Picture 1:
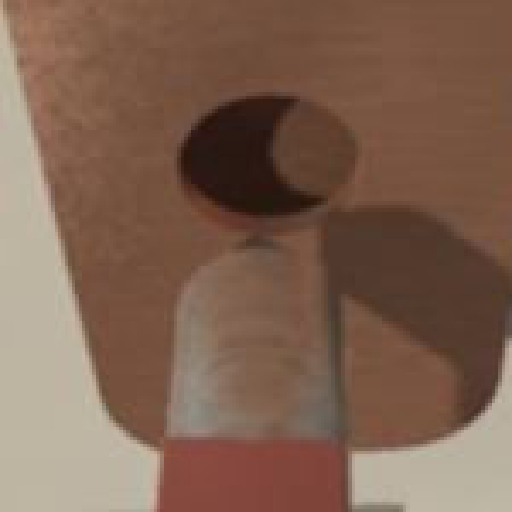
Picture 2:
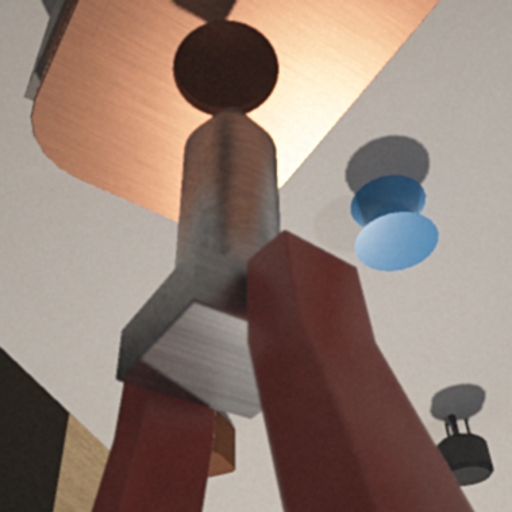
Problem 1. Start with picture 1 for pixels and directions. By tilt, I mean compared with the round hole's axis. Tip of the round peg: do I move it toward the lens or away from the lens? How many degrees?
Toward the lens, 4°

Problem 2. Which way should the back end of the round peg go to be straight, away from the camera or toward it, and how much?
Away from the camera, 4 degrees.

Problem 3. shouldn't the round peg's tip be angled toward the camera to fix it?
yes

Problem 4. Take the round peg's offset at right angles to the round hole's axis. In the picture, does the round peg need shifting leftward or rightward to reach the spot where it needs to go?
It needs shifting rightward.

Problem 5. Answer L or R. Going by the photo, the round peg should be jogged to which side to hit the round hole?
R

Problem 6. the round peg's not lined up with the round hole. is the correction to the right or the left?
to the right
